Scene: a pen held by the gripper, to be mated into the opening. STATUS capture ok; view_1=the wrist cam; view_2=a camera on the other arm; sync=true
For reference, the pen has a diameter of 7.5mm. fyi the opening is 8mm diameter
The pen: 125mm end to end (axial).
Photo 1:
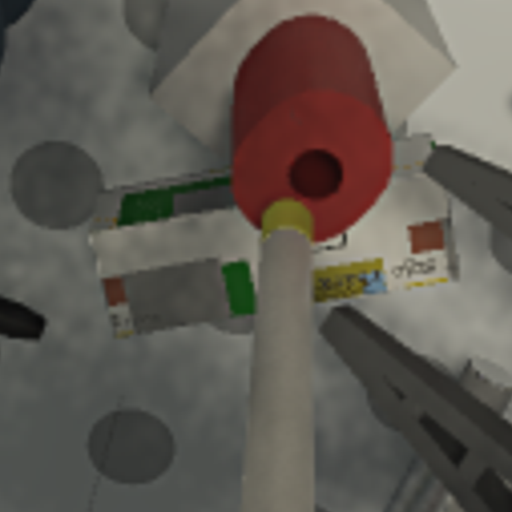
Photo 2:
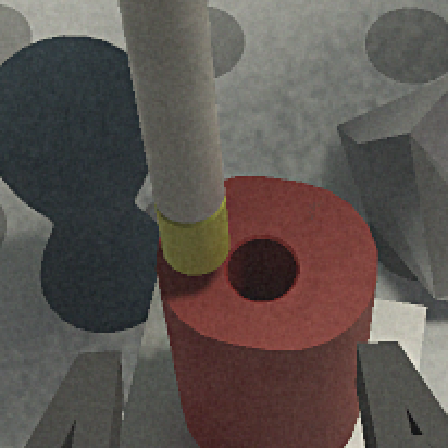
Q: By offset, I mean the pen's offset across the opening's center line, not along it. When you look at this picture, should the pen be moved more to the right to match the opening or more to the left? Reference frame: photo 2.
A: right
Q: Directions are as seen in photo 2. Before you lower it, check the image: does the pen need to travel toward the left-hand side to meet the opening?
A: No
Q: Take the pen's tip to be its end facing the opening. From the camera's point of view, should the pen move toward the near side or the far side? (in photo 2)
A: Toward the near side.
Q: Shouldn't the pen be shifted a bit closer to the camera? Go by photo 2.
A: Yes
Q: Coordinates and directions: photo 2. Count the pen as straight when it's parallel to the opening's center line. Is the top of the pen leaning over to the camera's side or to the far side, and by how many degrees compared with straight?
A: To the far side, 2 degrees.
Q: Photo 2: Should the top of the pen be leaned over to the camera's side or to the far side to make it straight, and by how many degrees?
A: To the camera's side, 2 degrees.
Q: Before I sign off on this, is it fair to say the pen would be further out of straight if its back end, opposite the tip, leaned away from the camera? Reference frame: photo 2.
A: Yes
